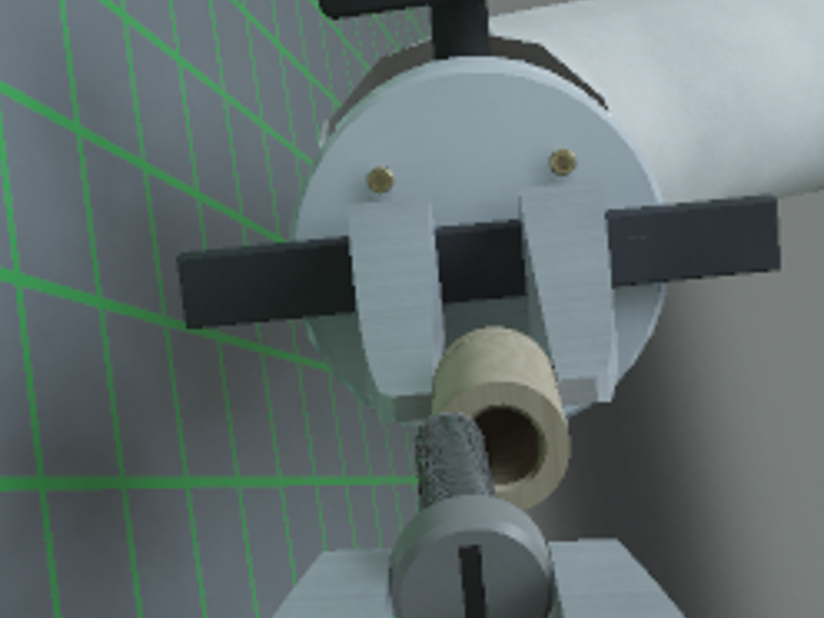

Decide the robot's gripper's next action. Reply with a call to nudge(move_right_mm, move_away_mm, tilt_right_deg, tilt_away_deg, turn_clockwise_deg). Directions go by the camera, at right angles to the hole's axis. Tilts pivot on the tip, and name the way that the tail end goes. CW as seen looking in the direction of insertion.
nudge(5.9, 1.3, -4, -6, 0)
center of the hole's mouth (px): (500, 448)
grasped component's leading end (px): (448, 441)
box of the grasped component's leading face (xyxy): [414, 410, 481, 472]
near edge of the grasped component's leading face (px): (446, 410)
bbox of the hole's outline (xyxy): [460, 409, 541, 486]
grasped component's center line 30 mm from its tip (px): (469, 568)
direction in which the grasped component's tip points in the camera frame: [-0.10, -0.29, 0.95]
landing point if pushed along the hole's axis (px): (448, 440)
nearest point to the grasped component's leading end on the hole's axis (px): (500, 450)
